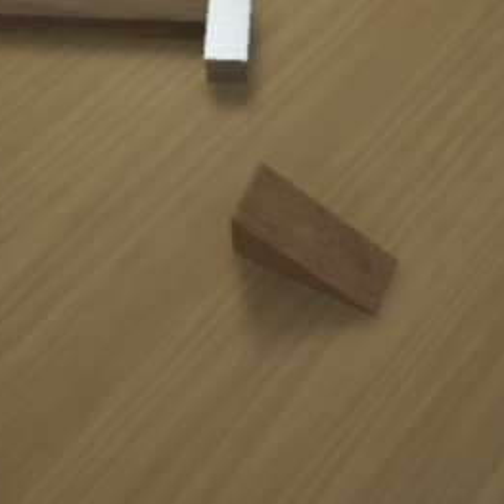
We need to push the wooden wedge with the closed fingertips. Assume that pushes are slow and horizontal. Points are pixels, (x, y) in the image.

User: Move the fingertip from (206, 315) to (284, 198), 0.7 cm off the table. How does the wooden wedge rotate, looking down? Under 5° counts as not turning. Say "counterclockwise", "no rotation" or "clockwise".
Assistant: clockwise
